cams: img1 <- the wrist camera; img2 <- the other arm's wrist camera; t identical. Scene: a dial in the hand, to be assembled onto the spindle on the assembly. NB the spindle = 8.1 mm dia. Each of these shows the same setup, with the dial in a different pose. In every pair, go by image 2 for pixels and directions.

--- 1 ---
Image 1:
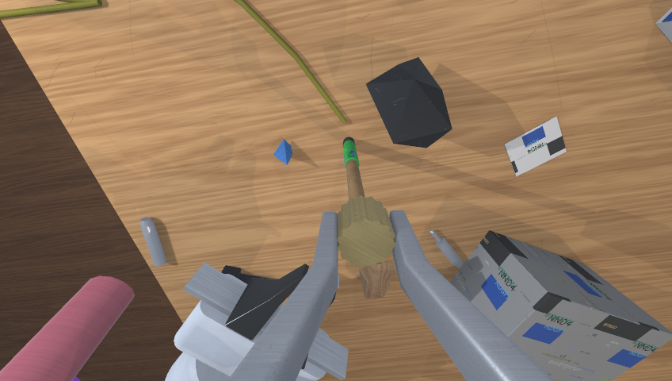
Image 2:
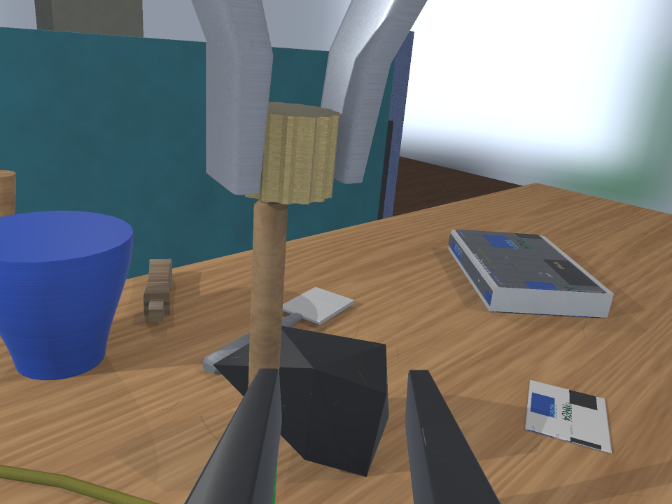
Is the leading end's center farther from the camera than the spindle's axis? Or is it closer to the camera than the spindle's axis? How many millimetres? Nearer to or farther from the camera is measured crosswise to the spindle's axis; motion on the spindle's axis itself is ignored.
Closer, 1.7 mm
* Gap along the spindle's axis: 3.2 mm

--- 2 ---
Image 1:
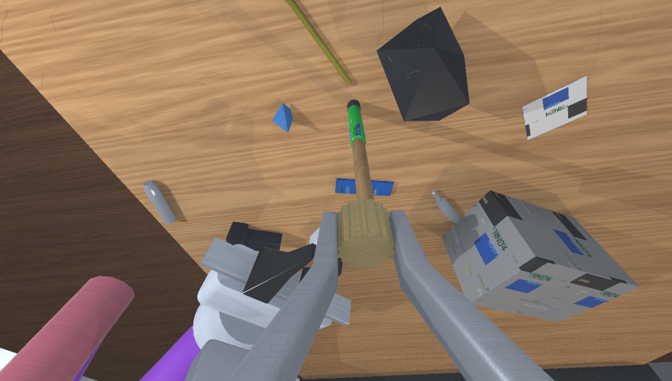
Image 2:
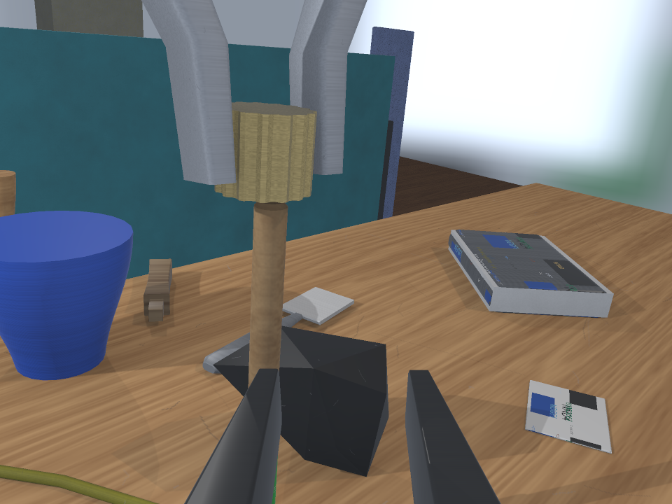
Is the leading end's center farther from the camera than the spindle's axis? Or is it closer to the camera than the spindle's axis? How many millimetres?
Closer, 1.3 mm
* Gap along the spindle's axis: 3.0 mm

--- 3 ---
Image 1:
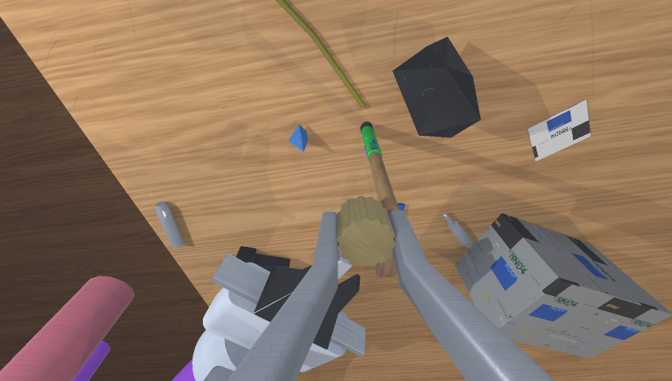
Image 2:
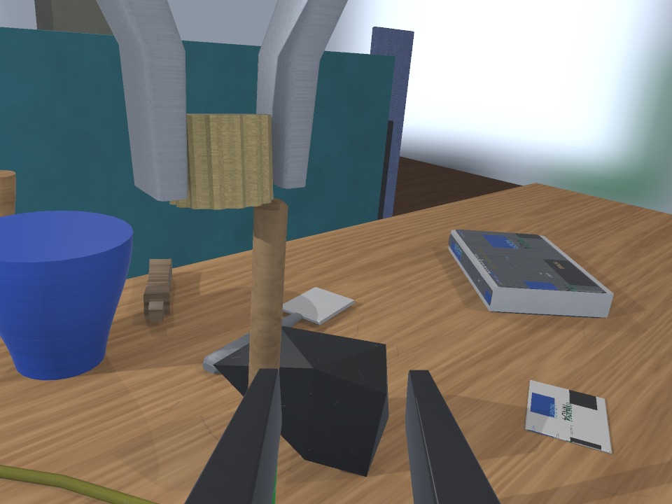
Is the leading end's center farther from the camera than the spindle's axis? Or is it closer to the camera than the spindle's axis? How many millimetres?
Closer, 7.1 mm
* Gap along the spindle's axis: 1.6 mm

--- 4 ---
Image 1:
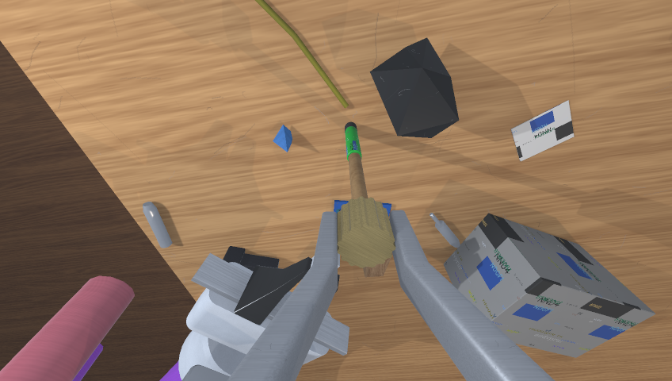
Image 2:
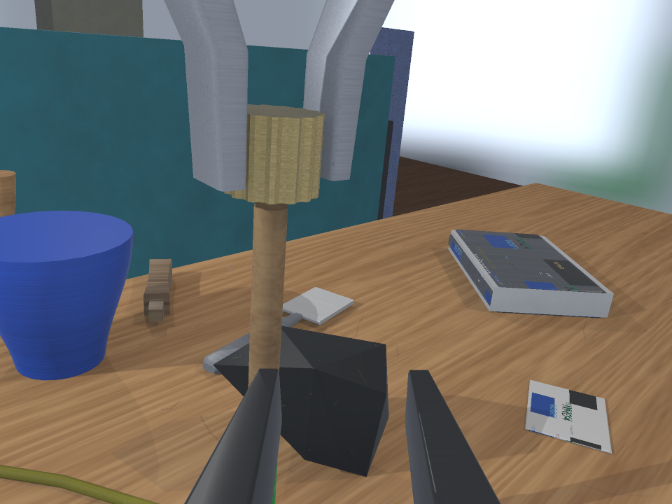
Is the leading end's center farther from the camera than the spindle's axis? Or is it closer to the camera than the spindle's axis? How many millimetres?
0.0 mm
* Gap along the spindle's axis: 2.4 mm
